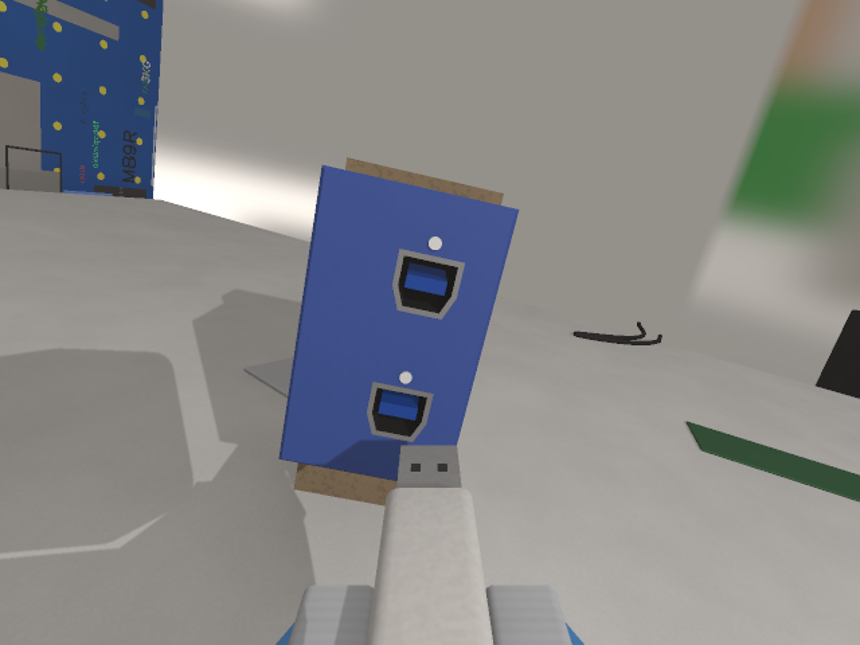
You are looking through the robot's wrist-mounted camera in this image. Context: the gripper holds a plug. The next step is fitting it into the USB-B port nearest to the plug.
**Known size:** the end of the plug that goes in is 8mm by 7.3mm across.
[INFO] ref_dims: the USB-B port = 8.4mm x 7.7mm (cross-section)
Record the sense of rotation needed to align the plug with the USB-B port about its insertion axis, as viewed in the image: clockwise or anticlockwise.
clockwise
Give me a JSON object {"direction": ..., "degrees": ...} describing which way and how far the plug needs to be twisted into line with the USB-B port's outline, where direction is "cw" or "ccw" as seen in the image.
{"direction": "cw", "degrees": 12}
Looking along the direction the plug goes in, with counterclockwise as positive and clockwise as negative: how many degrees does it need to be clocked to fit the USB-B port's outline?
-12°
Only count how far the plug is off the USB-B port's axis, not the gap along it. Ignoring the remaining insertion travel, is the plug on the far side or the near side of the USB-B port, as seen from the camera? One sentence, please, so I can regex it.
It is on the far side.
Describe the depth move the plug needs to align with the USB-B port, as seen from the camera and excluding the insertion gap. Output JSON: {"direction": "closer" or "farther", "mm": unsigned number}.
{"direction": "closer", "mm": 3}
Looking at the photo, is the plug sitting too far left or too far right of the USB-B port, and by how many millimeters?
Too far right, 5 mm
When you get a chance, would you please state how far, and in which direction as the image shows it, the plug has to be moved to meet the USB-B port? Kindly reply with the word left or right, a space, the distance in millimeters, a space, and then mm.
left 5 mm
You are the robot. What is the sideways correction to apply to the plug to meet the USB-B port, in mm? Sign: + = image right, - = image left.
-5 mm
